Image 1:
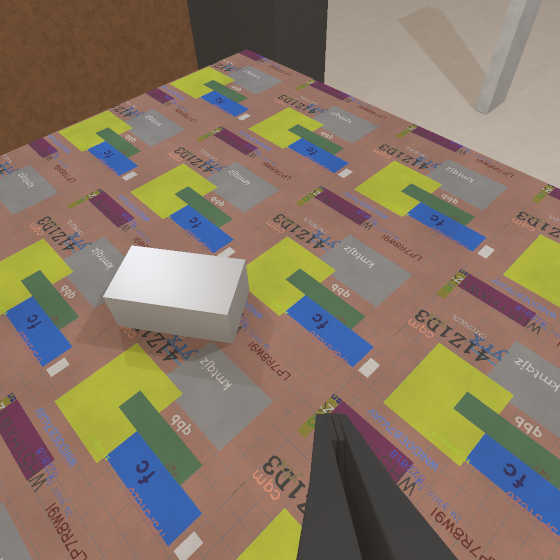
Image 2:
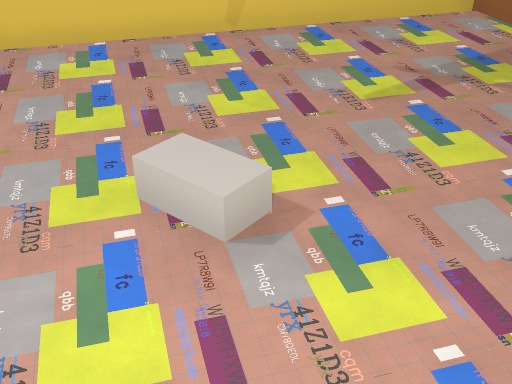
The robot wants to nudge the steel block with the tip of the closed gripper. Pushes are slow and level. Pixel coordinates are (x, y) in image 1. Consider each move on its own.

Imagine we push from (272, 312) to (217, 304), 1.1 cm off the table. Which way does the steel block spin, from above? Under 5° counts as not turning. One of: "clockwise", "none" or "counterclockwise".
none

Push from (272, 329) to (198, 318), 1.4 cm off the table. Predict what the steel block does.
It slides, and turns clockwise by about 10° (seen from above).

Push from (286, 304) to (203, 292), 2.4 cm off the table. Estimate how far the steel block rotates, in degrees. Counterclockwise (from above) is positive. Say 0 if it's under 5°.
0

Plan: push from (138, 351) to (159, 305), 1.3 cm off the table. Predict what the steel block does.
It slides, and turns clockwise by about 15° (seen from above).

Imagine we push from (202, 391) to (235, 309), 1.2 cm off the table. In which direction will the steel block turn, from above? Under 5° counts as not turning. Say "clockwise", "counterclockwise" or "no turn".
counterclockwise

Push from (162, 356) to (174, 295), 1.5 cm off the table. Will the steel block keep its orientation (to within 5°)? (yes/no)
no

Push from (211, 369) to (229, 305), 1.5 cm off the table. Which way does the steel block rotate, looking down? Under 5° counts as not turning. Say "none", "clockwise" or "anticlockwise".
anticlockwise

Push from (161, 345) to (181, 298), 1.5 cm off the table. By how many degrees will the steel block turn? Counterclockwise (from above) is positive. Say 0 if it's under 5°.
0

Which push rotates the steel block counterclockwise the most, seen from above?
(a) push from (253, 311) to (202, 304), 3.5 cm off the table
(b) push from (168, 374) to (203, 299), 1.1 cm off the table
(b)
